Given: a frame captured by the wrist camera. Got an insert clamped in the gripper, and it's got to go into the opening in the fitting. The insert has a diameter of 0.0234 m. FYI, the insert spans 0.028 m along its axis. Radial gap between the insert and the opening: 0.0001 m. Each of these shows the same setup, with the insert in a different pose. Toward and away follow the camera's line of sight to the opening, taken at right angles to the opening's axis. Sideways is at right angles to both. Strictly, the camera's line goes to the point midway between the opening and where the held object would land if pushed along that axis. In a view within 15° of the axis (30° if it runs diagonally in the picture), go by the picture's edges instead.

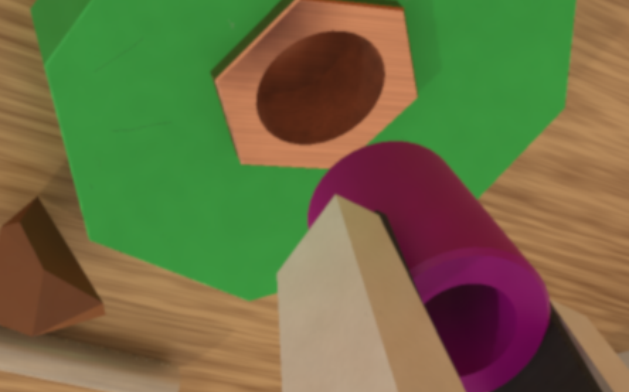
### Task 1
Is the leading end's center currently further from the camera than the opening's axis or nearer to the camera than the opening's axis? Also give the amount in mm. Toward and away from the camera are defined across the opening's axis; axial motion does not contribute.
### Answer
2.1 mm further

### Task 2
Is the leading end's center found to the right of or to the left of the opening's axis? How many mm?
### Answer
2.3 mm left

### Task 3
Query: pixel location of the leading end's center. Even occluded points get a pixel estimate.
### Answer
(383, 210)

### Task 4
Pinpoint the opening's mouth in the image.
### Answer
(321, 89)

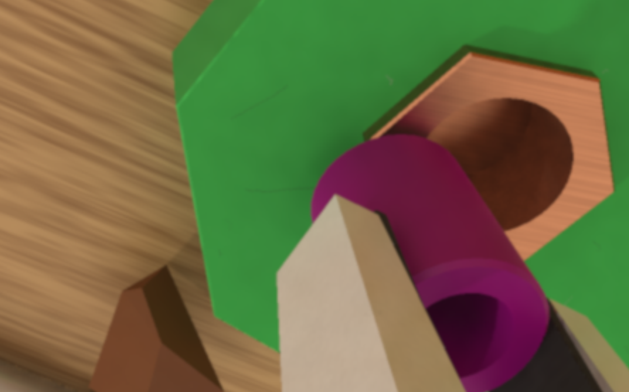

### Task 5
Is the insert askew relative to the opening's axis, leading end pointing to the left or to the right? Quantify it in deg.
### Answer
3° left

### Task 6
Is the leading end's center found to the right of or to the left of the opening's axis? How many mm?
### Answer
16.0 mm left

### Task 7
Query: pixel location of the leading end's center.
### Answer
(387, 201)

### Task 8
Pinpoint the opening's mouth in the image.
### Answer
(493, 168)

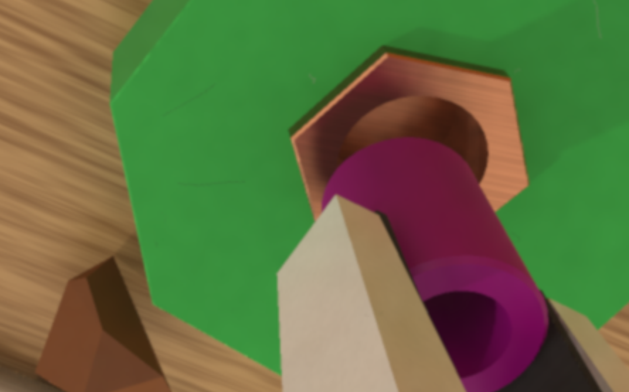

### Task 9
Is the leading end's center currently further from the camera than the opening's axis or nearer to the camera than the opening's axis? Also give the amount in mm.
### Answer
0.5 mm further

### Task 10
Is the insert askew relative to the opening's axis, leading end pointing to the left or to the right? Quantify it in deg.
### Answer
1° right

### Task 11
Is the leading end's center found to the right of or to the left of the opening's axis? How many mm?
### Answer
4.5 mm left

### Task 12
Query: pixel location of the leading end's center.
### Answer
(399, 204)

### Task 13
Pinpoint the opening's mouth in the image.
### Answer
(412, 162)

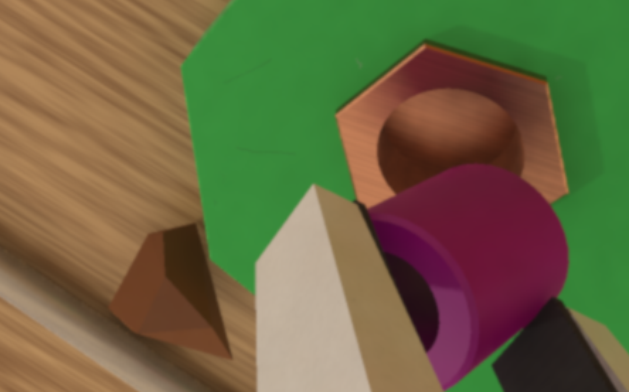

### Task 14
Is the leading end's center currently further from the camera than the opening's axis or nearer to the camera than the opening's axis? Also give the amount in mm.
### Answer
3.8 mm further

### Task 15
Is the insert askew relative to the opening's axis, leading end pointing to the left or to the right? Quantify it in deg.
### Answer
27° right

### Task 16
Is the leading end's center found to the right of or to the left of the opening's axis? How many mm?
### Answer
5.0 mm right

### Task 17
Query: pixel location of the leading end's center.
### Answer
(487, 242)

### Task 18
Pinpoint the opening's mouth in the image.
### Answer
(449, 154)

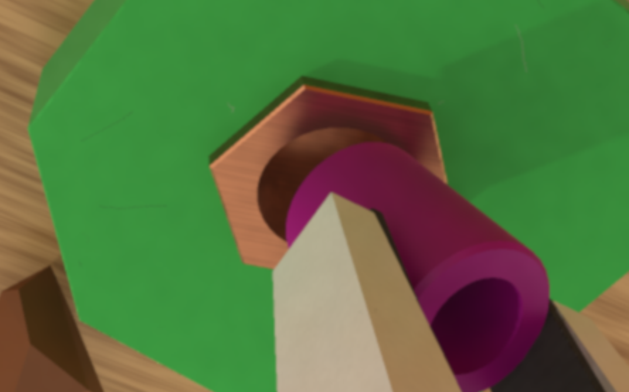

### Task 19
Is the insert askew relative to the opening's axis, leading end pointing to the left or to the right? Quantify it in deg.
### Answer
21° left

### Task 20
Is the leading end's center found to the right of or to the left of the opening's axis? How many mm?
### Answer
2.5 mm right

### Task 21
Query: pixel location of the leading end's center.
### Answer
(356, 213)

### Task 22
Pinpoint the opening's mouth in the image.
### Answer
(333, 192)

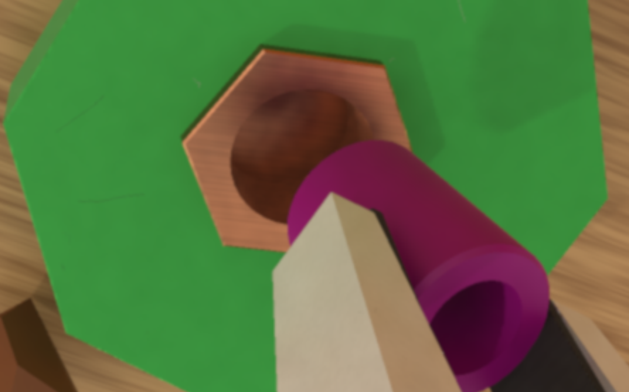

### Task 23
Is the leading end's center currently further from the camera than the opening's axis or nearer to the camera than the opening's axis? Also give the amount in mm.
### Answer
5.4 mm further

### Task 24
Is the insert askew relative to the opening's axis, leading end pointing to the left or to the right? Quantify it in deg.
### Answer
9° left

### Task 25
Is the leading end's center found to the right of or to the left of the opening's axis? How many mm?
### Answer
3.3 mm right

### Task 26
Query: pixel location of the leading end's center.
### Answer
(358, 210)

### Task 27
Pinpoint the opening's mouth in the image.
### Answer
(303, 158)

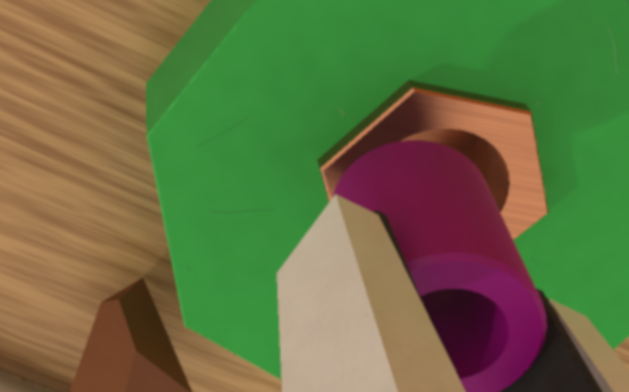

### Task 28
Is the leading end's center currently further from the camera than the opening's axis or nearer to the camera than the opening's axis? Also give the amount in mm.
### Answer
7.7 mm nearer

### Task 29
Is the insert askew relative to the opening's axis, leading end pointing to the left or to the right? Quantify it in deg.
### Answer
4° right

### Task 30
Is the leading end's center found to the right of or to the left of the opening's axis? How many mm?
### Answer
4.9 mm left

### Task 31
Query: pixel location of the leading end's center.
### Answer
(409, 208)

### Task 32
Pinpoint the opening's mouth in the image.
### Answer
(436, 191)

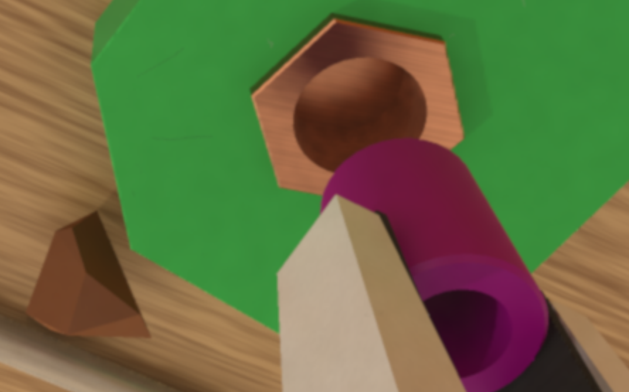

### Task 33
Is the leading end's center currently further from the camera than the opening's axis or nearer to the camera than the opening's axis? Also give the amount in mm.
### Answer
0.0 mm

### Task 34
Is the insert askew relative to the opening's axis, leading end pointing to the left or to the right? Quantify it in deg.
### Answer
0°

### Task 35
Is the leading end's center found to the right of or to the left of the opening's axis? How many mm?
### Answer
0.0 mm

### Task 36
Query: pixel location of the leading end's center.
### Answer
(398, 206)

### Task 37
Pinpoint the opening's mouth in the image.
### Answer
(359, 118)
